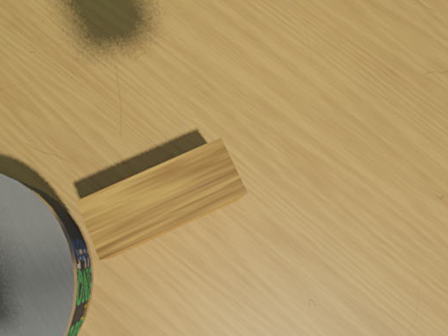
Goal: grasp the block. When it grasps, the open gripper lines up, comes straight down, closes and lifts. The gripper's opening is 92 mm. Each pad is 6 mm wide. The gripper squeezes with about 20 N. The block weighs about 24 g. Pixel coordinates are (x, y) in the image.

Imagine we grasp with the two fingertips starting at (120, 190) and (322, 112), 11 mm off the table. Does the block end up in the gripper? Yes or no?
No
